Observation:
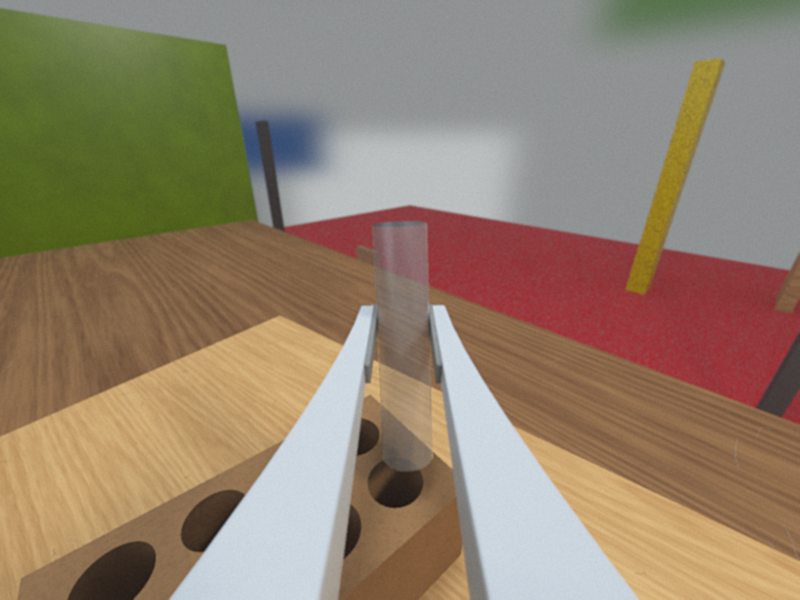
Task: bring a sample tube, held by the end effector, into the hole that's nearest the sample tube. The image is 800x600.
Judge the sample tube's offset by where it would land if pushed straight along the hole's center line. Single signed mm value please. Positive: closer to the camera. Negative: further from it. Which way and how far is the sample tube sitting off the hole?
-1
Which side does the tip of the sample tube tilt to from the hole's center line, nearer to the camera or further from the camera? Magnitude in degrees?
nearer, 18.1°
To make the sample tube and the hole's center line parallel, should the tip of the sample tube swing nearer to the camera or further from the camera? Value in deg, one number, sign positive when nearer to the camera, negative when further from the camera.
-18.1
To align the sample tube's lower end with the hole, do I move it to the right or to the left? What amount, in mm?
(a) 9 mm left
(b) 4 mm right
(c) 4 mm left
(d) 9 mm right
c
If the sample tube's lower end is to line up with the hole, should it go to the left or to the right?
left
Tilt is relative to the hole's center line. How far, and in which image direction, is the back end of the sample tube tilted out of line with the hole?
1.8° to the left
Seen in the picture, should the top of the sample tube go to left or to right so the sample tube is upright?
right
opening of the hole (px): (395,480)
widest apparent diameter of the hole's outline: 56 px
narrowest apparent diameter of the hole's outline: 51 px
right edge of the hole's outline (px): (423,480)
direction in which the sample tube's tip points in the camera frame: [0.04, 0.99, 0.12]
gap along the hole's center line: 9 mm
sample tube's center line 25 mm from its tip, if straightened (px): (408,400)
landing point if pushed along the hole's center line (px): (407,477)
